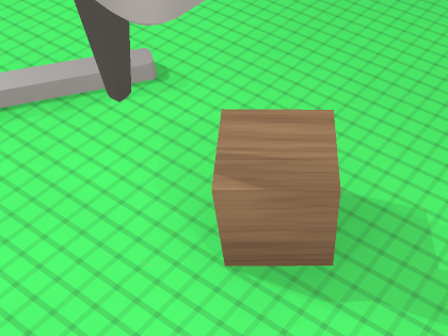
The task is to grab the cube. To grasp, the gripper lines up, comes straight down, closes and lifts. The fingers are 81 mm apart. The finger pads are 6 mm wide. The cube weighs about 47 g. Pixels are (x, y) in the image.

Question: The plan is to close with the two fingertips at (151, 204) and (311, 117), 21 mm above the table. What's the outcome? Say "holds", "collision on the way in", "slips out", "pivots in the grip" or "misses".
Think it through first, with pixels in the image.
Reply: Way in: clear.
The fingers overlap it by 22 mm from their tips.
They meet a corner or a slope.
That's too steep for friction to hold.
Answer: slips out
